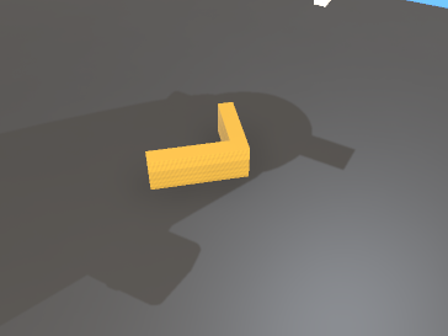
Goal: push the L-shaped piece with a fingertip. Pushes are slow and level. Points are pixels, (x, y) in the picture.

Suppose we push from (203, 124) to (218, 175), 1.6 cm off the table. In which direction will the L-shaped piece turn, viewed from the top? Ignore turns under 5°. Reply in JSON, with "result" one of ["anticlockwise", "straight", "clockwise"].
{"result": "straight"}
